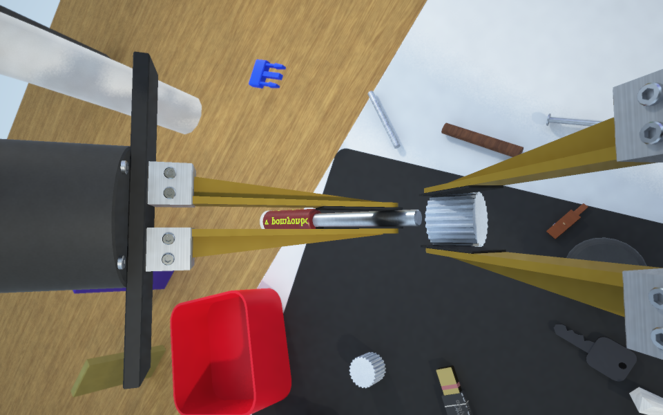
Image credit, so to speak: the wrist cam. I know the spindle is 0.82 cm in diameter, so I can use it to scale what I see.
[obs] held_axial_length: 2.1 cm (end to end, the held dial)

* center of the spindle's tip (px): x=419, y=217
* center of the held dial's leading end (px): x=435, y=220
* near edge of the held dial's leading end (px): x=425, y=220
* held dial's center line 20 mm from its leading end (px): x=478, y=219
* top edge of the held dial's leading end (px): x=434, y=196
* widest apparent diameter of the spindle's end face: 14 px
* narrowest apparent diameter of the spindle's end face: 6 px
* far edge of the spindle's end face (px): x=421, y=217
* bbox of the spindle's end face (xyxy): [416, 210, 421, 224]
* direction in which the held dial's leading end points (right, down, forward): [-0.79, 0.04, 0.61]
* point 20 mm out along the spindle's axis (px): x=461, y=216
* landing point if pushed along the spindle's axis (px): x=422, y=220
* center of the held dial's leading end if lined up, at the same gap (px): x=431, y=217

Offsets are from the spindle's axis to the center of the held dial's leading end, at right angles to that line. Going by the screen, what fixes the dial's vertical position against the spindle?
Bring it higher

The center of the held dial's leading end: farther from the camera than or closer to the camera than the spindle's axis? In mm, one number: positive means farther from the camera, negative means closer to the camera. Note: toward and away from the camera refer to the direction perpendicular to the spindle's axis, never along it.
+4

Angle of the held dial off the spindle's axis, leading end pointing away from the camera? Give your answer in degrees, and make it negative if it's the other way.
0
